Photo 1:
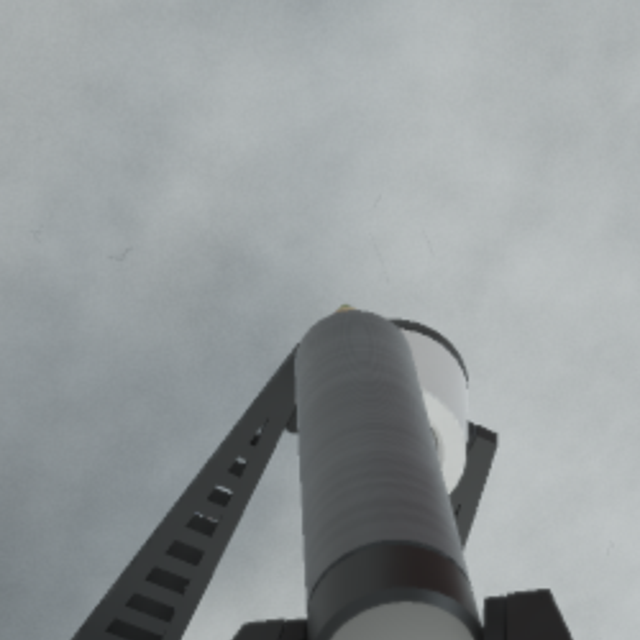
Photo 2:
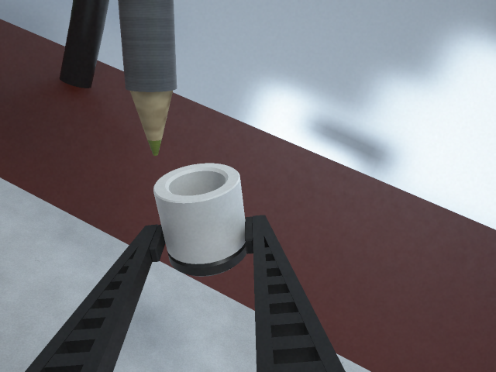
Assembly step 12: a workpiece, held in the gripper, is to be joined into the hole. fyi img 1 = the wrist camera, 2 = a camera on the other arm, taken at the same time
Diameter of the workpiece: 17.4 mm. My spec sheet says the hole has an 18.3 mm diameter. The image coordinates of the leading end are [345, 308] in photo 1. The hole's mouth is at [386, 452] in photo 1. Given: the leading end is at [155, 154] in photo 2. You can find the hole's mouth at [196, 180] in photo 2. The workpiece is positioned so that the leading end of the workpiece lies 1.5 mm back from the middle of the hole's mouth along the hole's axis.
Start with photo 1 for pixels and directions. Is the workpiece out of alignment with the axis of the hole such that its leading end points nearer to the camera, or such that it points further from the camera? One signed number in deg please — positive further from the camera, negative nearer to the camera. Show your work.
If it were straight, the workpiece would be seen about 23° from end-on
It's seen about 20° from end-on
Its tail end leans 23 - 20 = 3° nearer to the camera, so its leading end points further from the camera
Final answer: 3
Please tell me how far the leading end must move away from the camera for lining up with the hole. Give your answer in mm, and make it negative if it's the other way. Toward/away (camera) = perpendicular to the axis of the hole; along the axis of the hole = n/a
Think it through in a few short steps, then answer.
Photo 1: leading end at [345, 308], hole at [386, 452]
Photo 2: leading end at [155, 154], hole at [196, 180]
Let g be the gap along the axis, d the offset away from photo 1's camera, and s the offset to the right in photo 1
s ≈ -11.5 mm
In photo 1 it looks -22.2 mm out along the axis: 0.48 g + 0.88 d + 0.05 s = -22.2
In photo 2 it looks 11.8 mm out along the axis: 0.91 g - 0.42 d + 0.03 s = 11.8
Solving: g = 1.6 mm, d = -25.4 mm
Final answer: 25.4
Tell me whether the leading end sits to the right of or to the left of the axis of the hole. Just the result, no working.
left
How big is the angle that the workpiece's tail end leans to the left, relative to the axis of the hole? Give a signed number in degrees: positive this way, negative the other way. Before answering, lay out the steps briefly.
Leading end at [345, 308]
50 mm back along its center line: [365, 441]
If it were straight, that would be at [307, 452]
The difference has a component of 55.4 px to the right
At about 7.74 px/mm, that's 55.4 / 7.74 = 7.2 mm
Its tail end leans asin(7.2 / 50) = 8° that way, so its leading end points to the left
Final answer: -8
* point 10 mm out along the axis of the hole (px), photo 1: [382, 480]
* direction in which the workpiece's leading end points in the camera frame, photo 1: [-0.20, -0.43, 0.88]
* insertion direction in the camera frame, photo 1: [-0.04, -0.46, 0.89]
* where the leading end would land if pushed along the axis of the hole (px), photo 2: [156, 158]
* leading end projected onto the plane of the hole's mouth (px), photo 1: [346, 305]
